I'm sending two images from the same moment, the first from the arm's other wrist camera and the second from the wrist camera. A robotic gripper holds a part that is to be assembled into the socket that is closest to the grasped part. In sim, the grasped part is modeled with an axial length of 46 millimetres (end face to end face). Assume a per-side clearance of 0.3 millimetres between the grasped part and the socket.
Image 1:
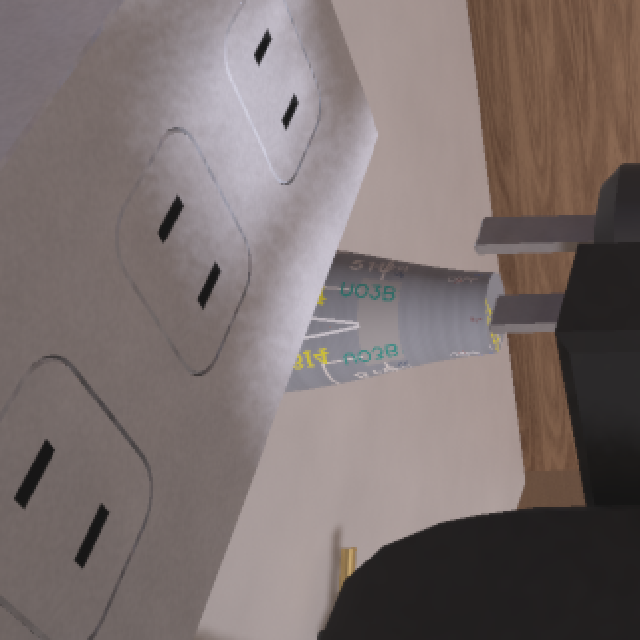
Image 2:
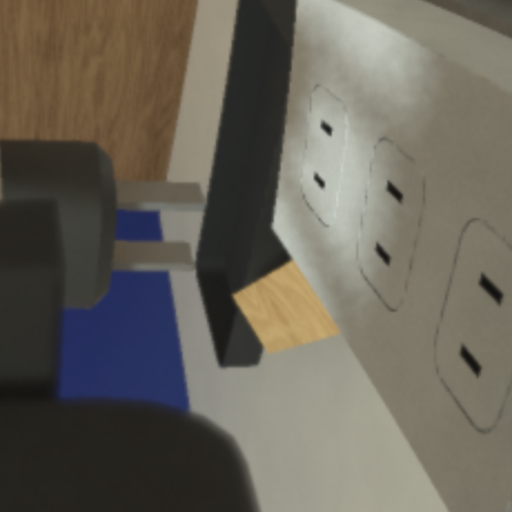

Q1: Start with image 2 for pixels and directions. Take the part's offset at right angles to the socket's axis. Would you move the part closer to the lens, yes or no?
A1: No

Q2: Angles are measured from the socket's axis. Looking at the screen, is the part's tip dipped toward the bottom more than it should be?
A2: Yes
